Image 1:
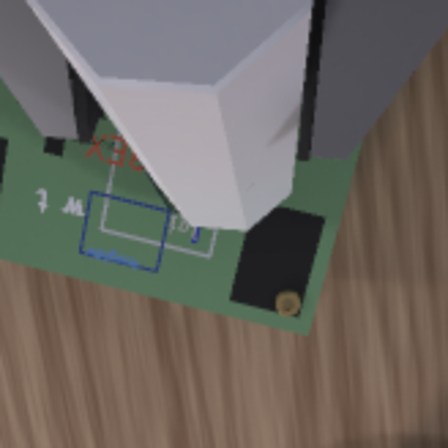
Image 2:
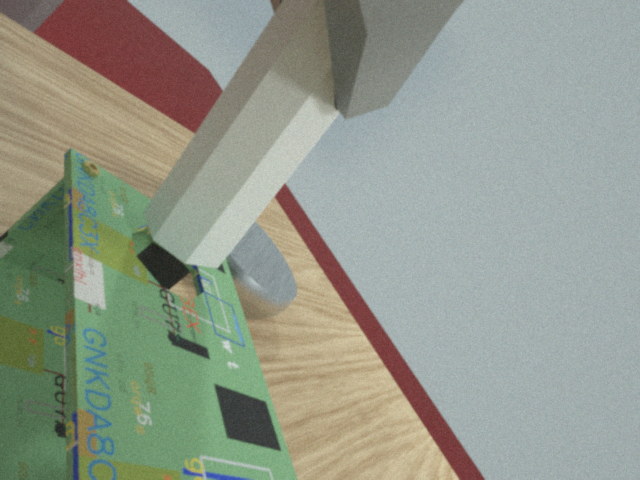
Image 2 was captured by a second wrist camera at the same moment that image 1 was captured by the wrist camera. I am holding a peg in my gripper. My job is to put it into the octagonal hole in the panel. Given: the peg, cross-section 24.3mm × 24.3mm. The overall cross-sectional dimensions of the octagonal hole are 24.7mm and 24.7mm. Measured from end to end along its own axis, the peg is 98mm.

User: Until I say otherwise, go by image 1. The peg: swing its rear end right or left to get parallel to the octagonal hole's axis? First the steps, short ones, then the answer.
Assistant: Tip at [225, 159]
50 mm back along its center line: [207, 86]
If it were straight, that would be at [192, 193]
The difference has a component of 13.1 px right
At about 7.62 px/mm, that's 13.1 / 7.62 = 1.7 mm
Its rear end leans asin(1.7 / 50) = 2° that way, so its tip points left
So: left

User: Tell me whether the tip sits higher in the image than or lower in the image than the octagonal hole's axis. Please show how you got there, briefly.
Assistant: Tip at [225, 159], octagonal hole at [210, 151]
Gap along the axis ≈ 7.9 mm
Pushed straight in, it lands at [229, 155]
Its miss has a component of 3.9 px toward the bottom of the picture
Scale that way ≈ 5.62 px/mm
Offset = 3.9 / 5.62 = 0.7 mm
So: lower

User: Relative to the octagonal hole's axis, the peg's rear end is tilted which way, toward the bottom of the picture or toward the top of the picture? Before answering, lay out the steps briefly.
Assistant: Tip at [225, 159]
50 mm back along its center line: [207, 86]
If it were straight, that would be at [192, 193]
The difference has a component of 105.4 px toward the top of the picture
At about 8.02 px/mm, that's 105.4 / 8.02 = 13.1 mm
Its rear end leans asin(13.1 / 50) = 15° that way, so its tip points toward the bottom of the picture
So: up
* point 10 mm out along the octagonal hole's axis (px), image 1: [204, 156]
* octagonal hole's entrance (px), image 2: [169, 261]
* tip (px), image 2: [187, 235]
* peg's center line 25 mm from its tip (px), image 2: [235, 167]
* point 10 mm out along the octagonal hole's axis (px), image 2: [195, 239]
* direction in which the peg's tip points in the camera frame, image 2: [-0.61, 0.69, 0.39]
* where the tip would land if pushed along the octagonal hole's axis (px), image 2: [167, 252]

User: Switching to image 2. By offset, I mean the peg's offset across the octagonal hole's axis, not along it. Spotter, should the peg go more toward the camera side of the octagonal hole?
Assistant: Yes
